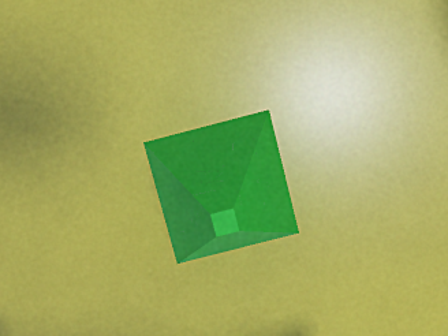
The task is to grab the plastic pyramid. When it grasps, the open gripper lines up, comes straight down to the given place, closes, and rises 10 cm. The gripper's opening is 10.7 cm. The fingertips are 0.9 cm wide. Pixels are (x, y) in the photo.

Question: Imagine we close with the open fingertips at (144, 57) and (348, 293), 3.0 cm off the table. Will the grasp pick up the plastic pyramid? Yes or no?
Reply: No
